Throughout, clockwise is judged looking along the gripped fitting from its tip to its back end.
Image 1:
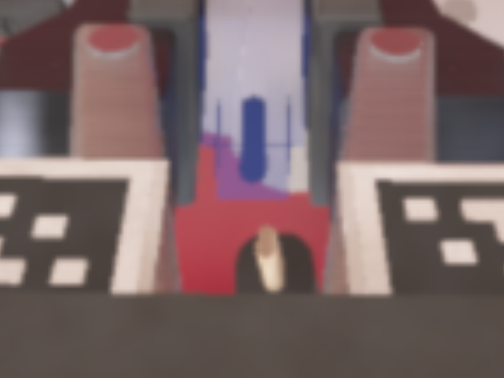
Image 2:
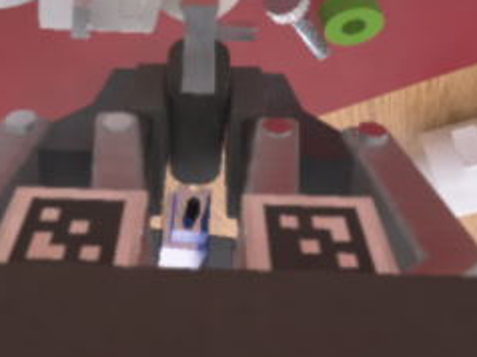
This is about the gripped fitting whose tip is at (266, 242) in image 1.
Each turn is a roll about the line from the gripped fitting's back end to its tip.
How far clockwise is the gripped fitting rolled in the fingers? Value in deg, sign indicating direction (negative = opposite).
0
